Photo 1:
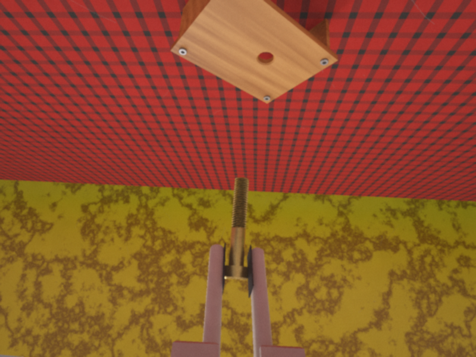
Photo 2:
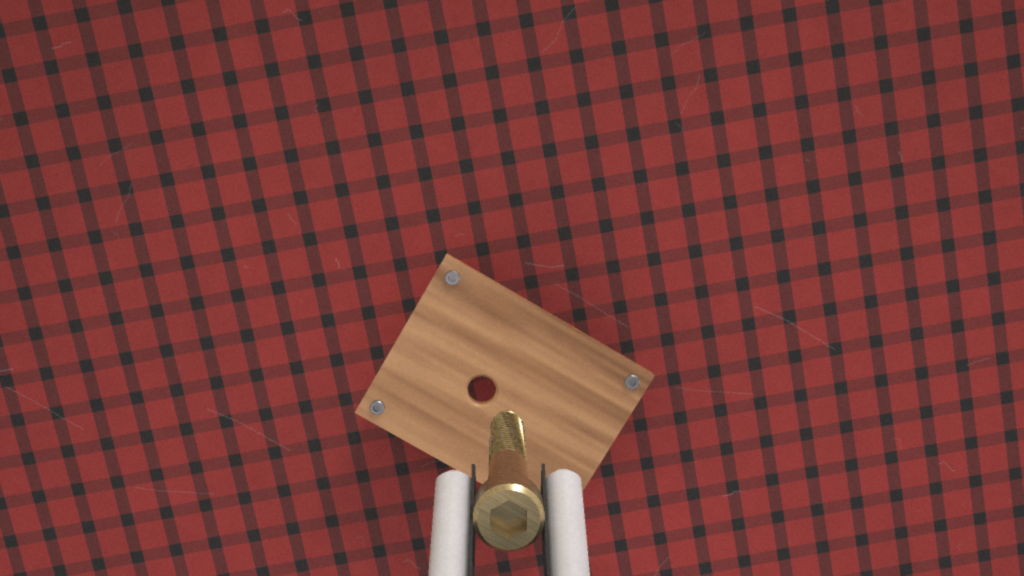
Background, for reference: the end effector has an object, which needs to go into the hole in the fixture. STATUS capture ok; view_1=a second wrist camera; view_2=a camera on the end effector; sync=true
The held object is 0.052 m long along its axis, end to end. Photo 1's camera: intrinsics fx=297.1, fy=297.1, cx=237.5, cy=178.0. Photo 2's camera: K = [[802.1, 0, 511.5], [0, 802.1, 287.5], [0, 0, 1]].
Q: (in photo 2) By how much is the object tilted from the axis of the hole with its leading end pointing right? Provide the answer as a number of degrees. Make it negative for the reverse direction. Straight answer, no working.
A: 0

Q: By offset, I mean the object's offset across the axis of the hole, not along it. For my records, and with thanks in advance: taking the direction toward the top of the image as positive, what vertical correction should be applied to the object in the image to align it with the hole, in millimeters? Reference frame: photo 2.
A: -11.2 mm

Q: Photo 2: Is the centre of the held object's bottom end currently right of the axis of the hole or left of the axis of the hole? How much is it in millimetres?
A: right, 8.3 mm

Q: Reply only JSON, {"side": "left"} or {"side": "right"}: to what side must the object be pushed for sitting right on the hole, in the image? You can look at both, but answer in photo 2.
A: {"side": "left"}
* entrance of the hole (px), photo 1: [265, 58]
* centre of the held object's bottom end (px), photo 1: [241, 179]
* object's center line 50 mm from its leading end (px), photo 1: [235, 275]
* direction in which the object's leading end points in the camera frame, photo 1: [0.07, -0.94, 0.34]
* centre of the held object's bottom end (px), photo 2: [507, 426]
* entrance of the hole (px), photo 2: [481, 390]
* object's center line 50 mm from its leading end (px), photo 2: [508, 515]
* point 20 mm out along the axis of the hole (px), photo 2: [479, 408]
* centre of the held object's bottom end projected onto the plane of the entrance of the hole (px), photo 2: [506, 357]
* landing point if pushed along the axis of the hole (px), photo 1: [249, 69]
